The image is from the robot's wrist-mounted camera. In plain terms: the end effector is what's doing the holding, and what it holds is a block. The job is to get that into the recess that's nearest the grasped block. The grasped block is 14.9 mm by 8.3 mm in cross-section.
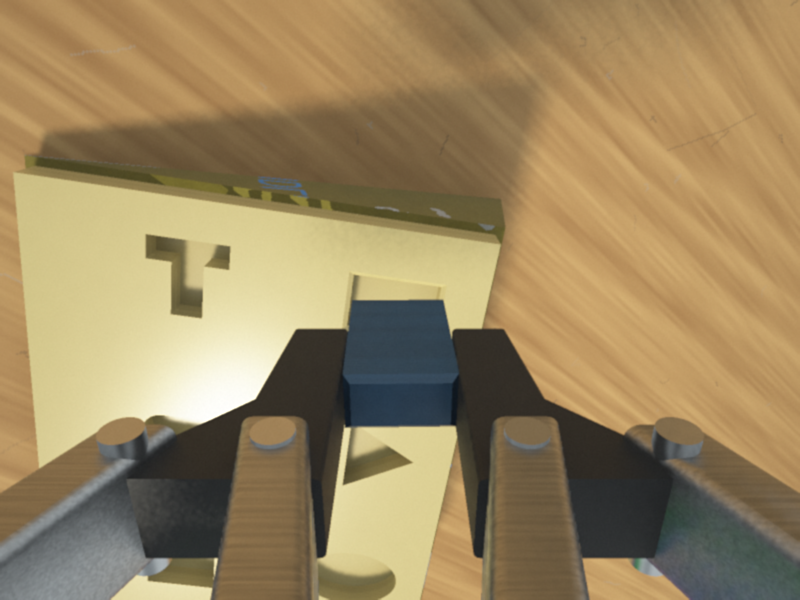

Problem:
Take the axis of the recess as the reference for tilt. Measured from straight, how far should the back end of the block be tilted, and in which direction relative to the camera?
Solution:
2.3°, toward the camera
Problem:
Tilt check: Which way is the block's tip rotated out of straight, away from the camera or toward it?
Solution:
The tip is rotated 2.3° toward the camera.
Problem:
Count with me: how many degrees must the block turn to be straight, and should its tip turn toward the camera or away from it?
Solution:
2.3 degrees, away from the camera.
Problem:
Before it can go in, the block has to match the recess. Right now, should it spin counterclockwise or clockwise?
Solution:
clockwise
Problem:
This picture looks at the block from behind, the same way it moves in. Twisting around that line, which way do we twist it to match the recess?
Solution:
Clockwise.
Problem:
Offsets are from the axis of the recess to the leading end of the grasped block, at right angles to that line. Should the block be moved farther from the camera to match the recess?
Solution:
Yes
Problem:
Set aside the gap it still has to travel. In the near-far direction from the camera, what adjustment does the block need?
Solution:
Move it farther from the camera.
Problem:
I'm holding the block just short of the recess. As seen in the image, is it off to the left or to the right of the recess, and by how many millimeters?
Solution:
To the right, 0.8 mm
